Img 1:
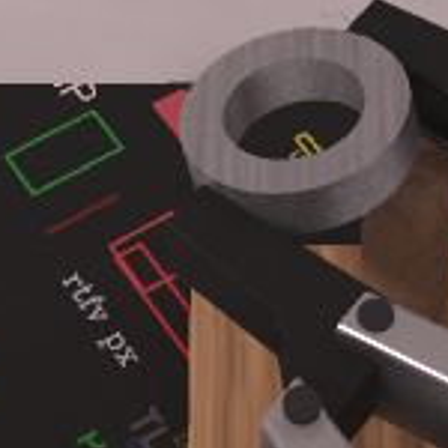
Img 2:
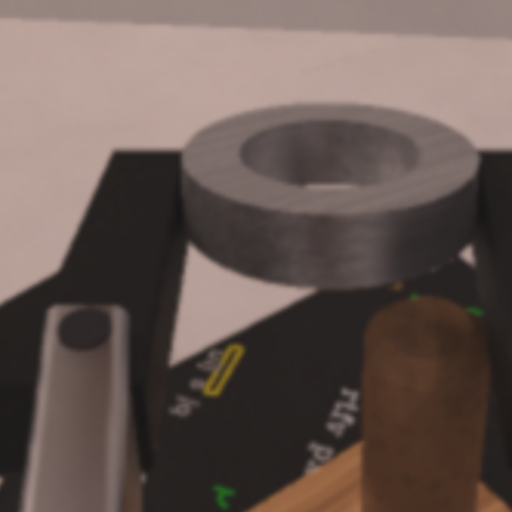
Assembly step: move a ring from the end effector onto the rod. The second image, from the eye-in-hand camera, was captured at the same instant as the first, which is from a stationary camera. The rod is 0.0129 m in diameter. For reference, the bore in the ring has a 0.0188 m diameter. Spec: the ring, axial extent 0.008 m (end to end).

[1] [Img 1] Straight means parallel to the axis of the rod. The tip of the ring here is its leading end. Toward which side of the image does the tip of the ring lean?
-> Right
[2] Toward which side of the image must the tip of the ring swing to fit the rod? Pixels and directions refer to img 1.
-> Left
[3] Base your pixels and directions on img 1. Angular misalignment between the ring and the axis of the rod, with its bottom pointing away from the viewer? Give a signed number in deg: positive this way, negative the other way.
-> -8
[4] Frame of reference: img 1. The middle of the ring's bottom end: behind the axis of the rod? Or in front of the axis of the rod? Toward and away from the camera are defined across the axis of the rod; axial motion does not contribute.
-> in front
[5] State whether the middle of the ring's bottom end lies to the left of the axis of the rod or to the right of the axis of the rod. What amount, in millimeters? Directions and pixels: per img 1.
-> 14 mm left
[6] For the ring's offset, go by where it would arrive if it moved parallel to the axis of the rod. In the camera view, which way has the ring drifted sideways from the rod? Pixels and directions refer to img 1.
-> To the left
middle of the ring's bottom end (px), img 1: (304, 150)
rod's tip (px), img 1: (413, 162)
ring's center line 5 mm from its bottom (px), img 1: (297, 122)
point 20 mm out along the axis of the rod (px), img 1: (419, 68)
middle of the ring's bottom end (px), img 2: (329, 220)
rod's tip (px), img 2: (428, 327)
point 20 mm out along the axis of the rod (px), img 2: (438, 164)
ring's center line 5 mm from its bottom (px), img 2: (330, 176)
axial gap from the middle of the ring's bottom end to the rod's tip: 5 mm
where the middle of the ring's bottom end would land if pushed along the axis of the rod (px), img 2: (329, 255)
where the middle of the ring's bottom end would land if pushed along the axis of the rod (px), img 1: (304, 171)
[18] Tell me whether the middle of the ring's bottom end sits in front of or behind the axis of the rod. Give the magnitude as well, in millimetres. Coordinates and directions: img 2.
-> 10 mm behind
